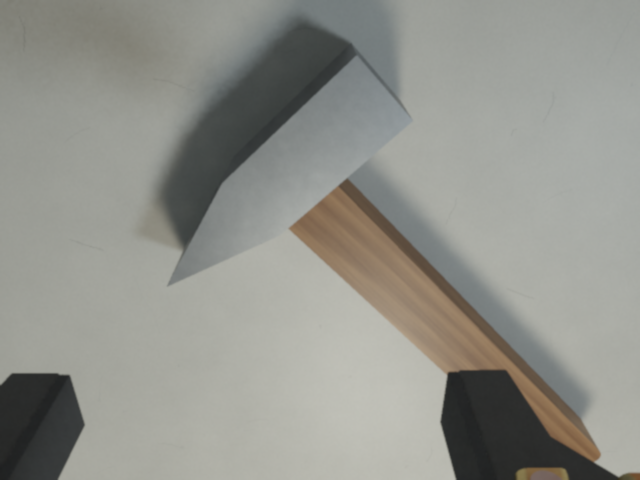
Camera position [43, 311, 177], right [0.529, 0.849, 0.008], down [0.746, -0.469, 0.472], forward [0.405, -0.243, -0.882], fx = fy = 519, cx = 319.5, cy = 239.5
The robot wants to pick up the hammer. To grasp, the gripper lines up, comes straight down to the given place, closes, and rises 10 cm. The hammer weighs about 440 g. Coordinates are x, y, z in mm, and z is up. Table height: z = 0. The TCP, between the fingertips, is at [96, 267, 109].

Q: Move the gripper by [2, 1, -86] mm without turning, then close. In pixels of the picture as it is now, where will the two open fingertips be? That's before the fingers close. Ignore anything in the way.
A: [190, 205] and [390, 204]

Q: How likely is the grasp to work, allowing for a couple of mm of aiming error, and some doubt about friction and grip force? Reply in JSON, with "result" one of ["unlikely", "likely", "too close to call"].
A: {"result": "likely"}

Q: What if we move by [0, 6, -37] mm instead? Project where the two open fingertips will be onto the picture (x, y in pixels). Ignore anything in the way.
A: [158, 274] and [431, 272]
